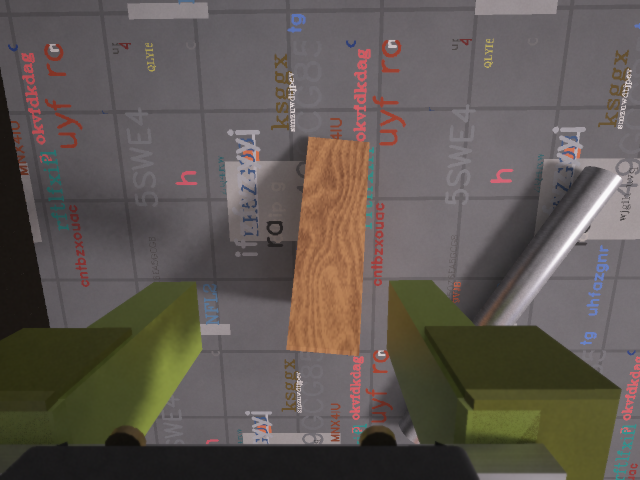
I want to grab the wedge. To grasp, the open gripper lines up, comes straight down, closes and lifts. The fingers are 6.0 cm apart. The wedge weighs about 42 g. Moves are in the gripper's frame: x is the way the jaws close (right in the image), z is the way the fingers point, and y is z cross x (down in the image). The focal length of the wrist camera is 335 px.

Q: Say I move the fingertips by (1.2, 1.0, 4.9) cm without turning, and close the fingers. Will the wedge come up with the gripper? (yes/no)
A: yes
